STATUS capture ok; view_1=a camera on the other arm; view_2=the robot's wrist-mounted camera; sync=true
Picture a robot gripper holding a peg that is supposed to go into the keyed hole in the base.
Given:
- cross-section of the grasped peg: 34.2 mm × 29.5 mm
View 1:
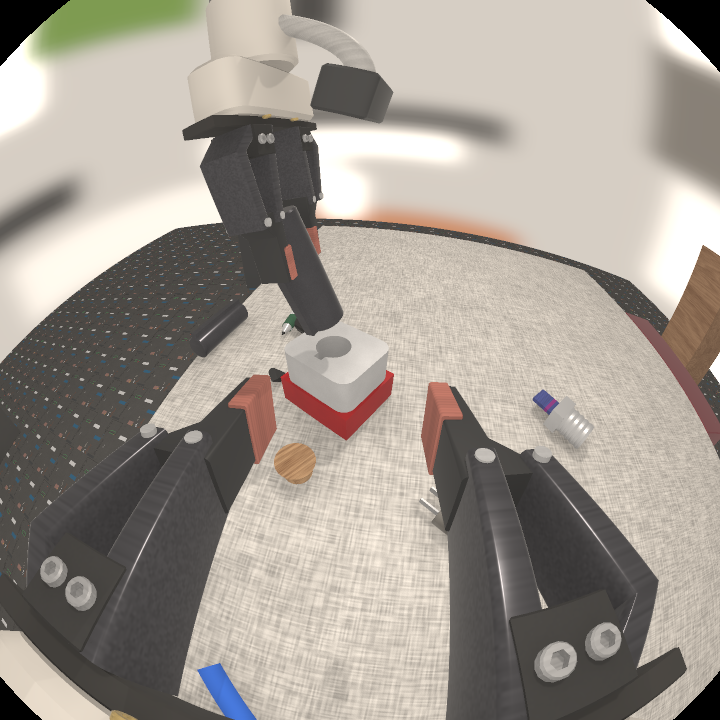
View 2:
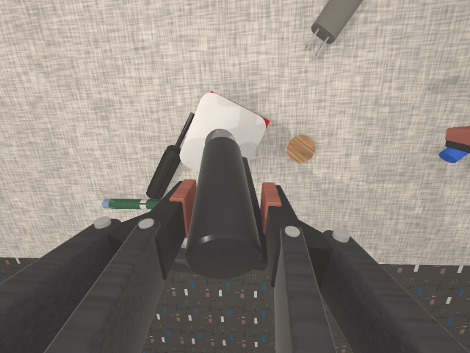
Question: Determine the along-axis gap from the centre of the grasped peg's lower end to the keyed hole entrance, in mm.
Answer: 29.5

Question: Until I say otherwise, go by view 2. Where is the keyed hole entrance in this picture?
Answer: (220, 145)

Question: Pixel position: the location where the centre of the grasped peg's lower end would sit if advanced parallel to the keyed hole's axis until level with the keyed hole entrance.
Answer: (226, 149)

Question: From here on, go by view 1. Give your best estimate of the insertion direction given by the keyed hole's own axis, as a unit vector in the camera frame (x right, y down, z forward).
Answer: [-0.02, 0.73, 0.68]

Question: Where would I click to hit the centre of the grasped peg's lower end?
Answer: (325, 319)

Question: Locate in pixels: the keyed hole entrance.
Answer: (333, 346)

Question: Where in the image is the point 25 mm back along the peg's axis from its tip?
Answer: (312, 293)

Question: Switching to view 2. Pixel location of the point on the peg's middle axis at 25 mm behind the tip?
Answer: (222, 171)

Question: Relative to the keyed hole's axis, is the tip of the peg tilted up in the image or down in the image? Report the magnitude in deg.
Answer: 18.4° up

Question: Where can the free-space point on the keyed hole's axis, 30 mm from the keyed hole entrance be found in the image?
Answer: (214, 149)

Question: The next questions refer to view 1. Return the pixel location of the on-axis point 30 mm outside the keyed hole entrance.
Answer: (332, 315)

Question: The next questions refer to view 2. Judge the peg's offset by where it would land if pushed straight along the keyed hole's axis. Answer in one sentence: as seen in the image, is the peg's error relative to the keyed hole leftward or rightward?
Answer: Its error is rightward.

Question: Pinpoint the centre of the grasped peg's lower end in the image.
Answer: (222, 153)

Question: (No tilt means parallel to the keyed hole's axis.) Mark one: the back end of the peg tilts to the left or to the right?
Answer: right

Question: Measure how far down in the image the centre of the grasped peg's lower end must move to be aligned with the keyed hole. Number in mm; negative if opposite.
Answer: -3.7

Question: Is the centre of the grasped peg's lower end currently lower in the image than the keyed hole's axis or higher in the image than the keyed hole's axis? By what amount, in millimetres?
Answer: 3.7 mm lower

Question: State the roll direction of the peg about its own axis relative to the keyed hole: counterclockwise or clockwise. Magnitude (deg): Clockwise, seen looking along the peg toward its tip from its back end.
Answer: 4.2° counterclockwise

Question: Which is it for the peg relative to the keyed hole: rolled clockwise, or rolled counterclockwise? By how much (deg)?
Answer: 4.2° counterclockwise

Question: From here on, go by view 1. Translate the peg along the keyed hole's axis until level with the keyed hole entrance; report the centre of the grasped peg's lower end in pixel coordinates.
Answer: (327, 349)

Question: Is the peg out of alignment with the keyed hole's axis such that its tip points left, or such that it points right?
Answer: Right

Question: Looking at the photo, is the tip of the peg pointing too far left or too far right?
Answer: It's pointing too far right.

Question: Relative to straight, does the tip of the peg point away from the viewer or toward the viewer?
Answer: away

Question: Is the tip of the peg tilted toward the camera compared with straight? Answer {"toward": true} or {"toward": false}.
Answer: {"toward": false}
